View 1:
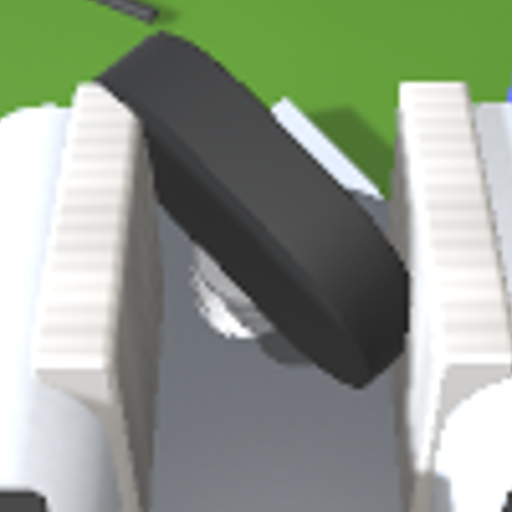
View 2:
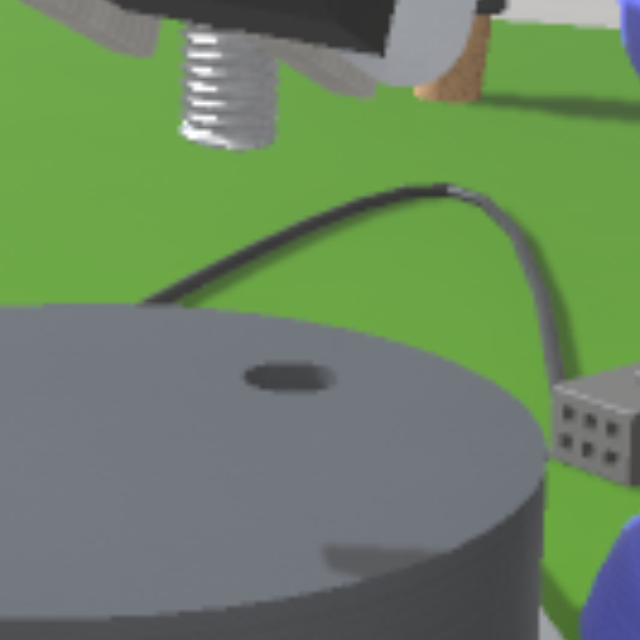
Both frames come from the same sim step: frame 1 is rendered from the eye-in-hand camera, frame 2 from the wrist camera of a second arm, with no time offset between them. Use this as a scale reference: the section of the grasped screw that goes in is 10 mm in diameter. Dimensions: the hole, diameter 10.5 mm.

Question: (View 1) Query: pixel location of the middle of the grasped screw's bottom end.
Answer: (245, 288)

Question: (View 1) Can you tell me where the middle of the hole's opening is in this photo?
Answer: (298, 323)

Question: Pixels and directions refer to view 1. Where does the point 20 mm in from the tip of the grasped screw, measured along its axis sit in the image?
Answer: (252, 223)

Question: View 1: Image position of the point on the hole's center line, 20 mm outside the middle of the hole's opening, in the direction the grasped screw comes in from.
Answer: (295, 265)

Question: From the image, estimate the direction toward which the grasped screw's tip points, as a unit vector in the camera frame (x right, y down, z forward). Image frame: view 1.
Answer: [-0.05, 0.27, 0.96]

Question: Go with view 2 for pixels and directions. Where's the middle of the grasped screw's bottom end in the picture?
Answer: (228, 135)

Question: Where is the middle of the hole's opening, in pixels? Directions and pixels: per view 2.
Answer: (291, 377)

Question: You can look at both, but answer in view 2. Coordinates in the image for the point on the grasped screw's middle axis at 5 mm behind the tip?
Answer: (229, 87)

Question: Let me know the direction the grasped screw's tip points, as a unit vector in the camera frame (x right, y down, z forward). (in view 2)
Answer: [-0.13, 0.86, 0.50]

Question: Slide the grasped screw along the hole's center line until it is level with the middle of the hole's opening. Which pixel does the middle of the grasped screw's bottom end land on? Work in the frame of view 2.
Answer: (232, 380)

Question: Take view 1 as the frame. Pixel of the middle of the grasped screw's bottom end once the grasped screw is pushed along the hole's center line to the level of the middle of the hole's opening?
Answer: (258, 360)

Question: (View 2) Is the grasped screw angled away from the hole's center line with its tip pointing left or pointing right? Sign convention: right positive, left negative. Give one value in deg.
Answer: -2

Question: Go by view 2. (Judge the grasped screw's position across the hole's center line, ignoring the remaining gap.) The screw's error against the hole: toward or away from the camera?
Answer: Toward

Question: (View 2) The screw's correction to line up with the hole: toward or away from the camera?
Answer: Away

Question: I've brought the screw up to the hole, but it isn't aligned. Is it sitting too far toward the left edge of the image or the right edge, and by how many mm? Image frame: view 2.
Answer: The left edge, 6.2 mm

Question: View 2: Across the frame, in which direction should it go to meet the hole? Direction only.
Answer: right

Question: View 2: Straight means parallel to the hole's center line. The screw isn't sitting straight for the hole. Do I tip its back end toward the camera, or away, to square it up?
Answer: Away

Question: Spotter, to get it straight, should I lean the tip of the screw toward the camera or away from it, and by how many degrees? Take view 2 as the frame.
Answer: Toward the camera, 6°

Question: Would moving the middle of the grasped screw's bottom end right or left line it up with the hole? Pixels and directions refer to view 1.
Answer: right

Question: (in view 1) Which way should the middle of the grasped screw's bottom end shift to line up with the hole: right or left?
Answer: right
